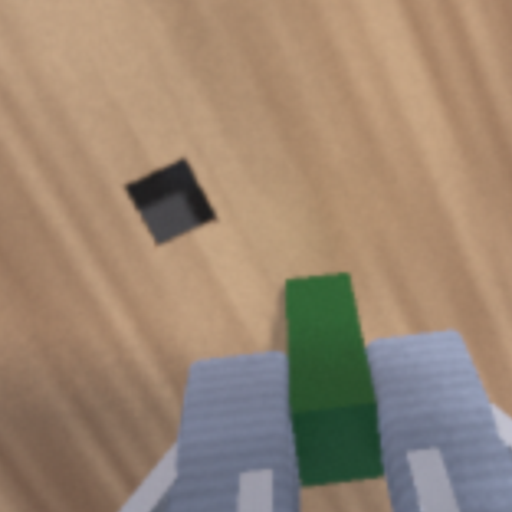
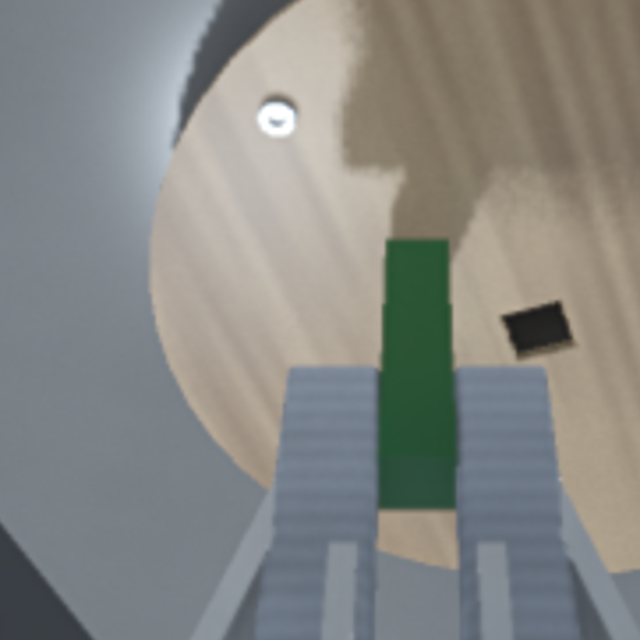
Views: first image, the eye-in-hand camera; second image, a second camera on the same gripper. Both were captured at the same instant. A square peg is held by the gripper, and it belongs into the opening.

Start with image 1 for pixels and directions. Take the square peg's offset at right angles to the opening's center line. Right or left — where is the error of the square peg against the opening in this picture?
Right

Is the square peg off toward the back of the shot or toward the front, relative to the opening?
Toward the back

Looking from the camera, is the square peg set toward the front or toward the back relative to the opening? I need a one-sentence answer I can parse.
It is set toward the back.

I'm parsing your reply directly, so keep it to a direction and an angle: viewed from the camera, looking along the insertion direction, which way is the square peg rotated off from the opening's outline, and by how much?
clockwise 19°

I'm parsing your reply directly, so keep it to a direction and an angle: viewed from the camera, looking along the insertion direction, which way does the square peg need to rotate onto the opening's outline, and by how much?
counterclockwise 19°
